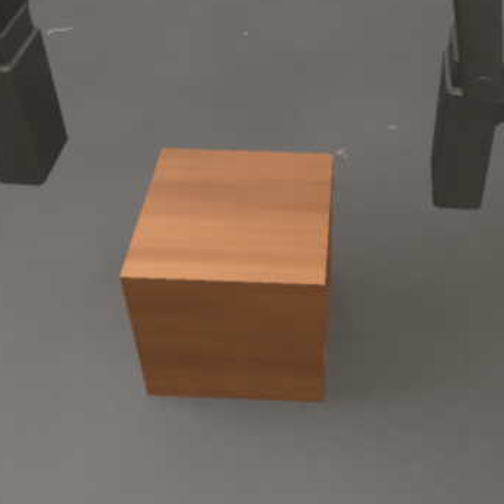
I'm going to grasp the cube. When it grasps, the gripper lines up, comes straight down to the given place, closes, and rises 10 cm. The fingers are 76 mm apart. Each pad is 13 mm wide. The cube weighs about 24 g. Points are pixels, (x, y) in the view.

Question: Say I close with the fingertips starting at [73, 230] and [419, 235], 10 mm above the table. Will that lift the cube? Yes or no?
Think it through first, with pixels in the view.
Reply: Way in: clear.
The fingers overlap it by 24 mm from their tips.
Width at the pads: 33 mm
Once gripped, the pads press on it head-on.
Weight: about 24 g
Center of mass: [241, 273], 16 mm horizontally from the middle of where it's gripped
The pads can hold that.
Answer: Yes
